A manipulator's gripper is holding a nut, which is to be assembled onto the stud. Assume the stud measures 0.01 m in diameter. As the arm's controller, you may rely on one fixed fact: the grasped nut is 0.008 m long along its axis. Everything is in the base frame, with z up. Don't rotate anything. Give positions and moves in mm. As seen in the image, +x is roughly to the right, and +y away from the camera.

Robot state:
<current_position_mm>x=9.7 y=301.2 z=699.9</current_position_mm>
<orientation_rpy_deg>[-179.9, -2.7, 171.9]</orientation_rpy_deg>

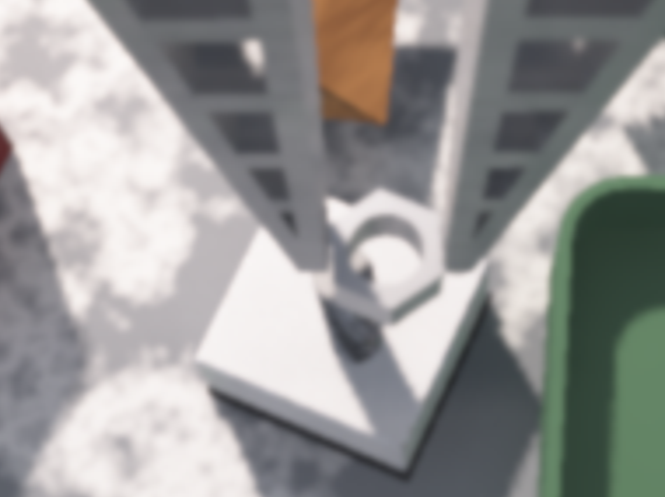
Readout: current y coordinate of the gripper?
301.2 mm
